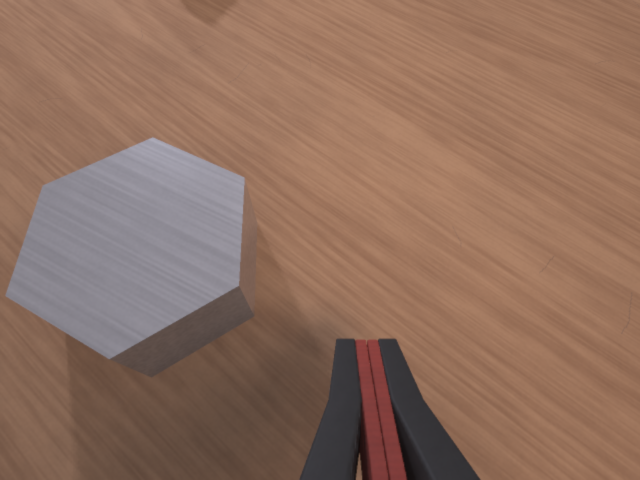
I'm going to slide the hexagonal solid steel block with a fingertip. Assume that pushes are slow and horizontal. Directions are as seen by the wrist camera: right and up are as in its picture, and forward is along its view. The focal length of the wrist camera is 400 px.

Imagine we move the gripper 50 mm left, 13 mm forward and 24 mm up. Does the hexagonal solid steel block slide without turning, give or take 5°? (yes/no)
yes
